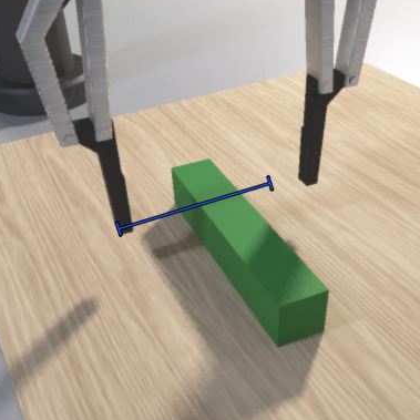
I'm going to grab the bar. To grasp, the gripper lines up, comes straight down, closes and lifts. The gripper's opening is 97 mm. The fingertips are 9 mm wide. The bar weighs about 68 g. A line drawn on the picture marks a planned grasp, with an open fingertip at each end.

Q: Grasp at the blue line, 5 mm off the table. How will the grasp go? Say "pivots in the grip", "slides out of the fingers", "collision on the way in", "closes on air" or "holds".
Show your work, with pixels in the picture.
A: Open fingertips: [118, 228] and [270, 183]
Way in: clear.
The fingers overlap it by 20 mm from their tips.
Width at the pads: 23 mm
Once gripped, the pads press on it head-on.
Weight: about 68 g
Center of mass: [238, 239], 51 mm horizontally from the middle of where it's gripped
The pads can hold that.
Answer: holds
